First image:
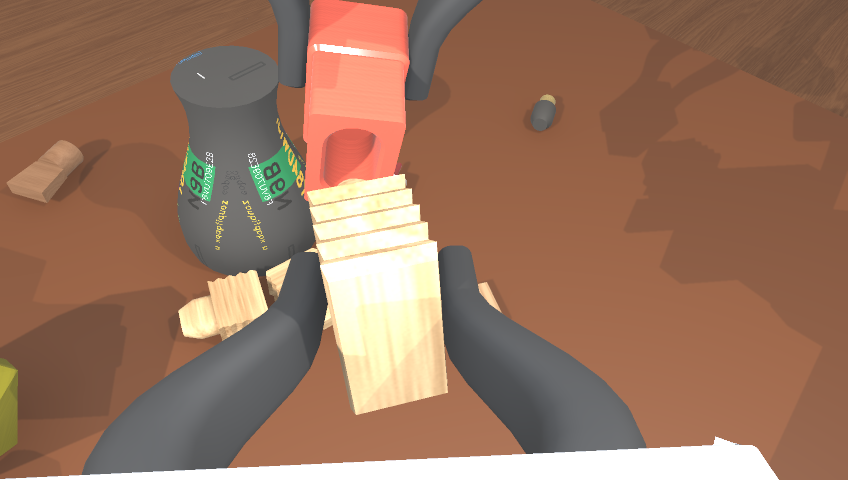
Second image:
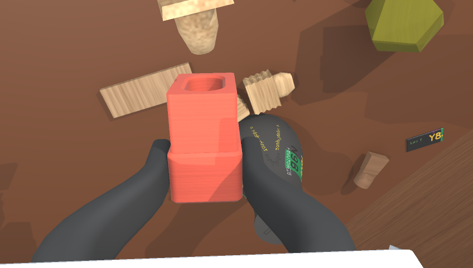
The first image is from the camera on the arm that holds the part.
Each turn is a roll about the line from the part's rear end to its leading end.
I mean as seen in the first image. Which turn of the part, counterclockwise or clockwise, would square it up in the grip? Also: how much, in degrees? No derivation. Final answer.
3 degrees clockwise
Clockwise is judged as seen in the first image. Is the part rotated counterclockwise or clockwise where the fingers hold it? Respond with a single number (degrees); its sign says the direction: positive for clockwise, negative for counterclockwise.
-3
